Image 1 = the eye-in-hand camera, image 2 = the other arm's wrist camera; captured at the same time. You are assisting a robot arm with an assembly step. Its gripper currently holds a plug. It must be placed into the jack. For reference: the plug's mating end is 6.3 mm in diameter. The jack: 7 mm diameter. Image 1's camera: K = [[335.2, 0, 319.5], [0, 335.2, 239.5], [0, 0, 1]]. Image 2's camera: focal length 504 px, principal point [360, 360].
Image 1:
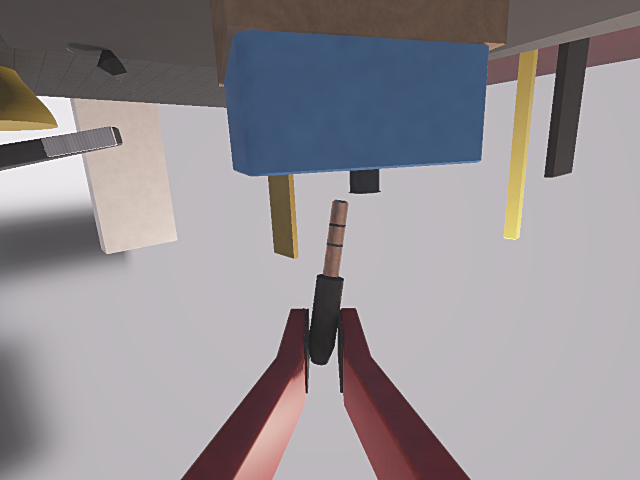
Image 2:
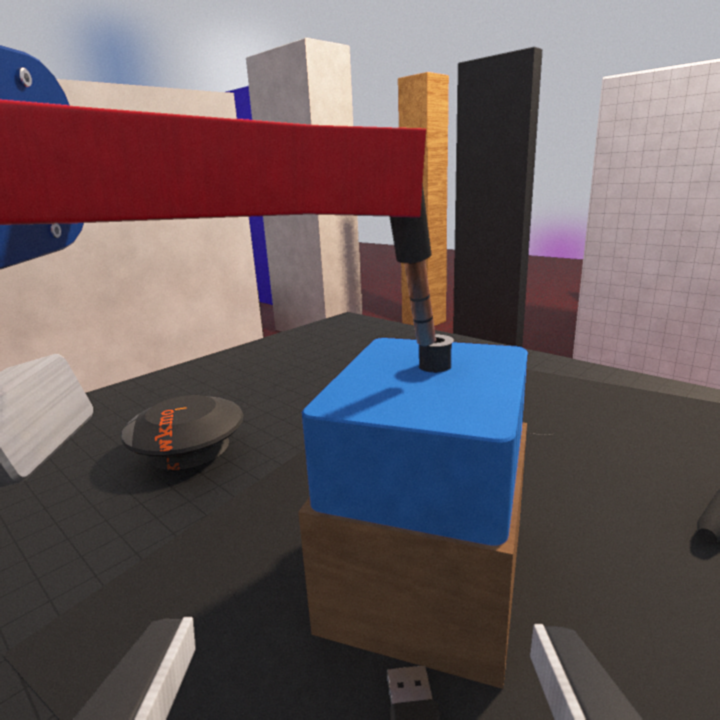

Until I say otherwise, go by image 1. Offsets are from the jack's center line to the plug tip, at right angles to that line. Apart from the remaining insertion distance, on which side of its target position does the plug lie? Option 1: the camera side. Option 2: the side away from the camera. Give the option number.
1
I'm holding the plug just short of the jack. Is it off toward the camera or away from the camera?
It's off toward the camera.
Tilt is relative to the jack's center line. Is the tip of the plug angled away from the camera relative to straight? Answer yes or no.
yes
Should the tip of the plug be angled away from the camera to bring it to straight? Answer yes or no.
no
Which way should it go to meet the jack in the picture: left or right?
Right
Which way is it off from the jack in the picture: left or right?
Left
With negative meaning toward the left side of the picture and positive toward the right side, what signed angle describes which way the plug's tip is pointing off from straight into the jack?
+9°
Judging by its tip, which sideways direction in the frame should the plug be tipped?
Left
